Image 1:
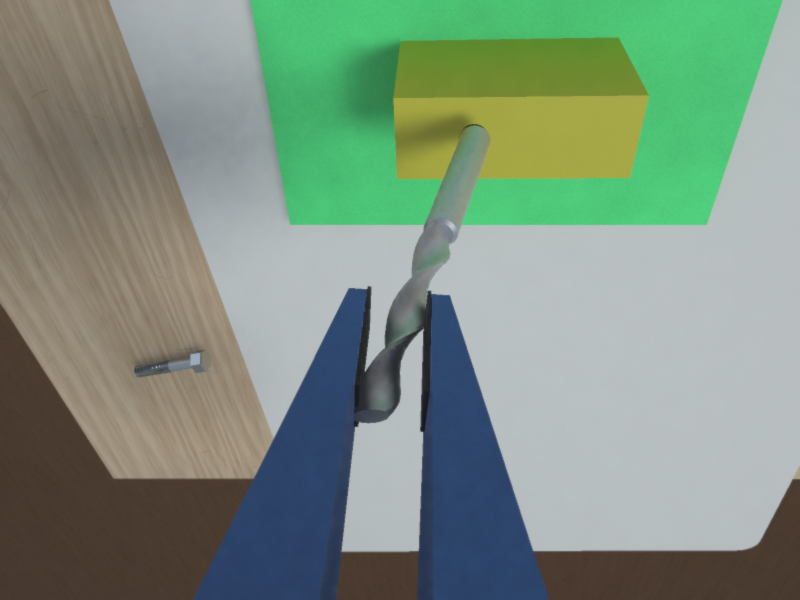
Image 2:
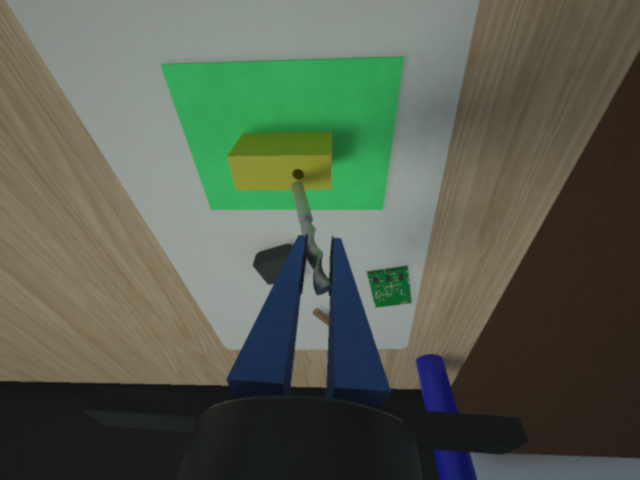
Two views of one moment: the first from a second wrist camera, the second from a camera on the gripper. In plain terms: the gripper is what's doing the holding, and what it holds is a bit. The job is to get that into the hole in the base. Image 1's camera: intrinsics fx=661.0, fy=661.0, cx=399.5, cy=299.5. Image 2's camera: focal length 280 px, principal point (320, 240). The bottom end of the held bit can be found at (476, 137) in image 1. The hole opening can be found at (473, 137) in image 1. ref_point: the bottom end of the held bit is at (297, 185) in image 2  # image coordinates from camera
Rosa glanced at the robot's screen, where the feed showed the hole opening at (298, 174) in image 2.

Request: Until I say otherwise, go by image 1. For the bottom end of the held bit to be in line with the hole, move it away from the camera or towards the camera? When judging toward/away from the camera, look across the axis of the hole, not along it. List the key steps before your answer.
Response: Image 1: leading end at (476, 137), hole at (473, 137)
Image 2: leading end at (297, 185), hole at (298, 174)
Let g be the gap along the axis, d the offset away from image 1's camera, and s the offset to the right in image 1
s ≈ 0.8 mm
In image 1 it looks 0.1 mm out along the axis: 0.48 g + 0.88 d = 0.1
In image 2 it looks 7.3 mm out along the axis: 0.48 g - 0.81 d + 0.33 s = 7.3
Solving: g = 7.7 mm, d = -4.1 mm
Answer: away

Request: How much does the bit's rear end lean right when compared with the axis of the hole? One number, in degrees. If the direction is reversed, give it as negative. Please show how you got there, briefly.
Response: Leading end at (476, 137)
50 mm back along its center line: (430, 258)
If it were straight, that would be at (485, 253)
The difference has a component of 55.3 px left
At about 4.74 px/mm, that's 55.3 / 4.74 = 11.7 mm
Its rear end leans asin(11.7 / 50) = 14° that way, so its leading end points right
Answer: -14

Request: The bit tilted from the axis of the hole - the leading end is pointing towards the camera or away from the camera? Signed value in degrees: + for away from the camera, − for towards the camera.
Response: -1

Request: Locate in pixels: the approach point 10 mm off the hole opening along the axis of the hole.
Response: (474, 155)

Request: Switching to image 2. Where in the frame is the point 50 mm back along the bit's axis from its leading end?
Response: (308, 229)

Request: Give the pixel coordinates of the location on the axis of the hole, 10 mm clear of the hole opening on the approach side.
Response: (296, 181)

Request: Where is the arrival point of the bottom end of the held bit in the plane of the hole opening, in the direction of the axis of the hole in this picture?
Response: (298, 179)

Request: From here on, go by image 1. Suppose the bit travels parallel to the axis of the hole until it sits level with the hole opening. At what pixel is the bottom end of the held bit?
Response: (475, 123)

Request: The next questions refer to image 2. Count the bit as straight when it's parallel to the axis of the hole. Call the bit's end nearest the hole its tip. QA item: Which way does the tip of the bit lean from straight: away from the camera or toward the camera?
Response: The tip leans 6° away from the camera.
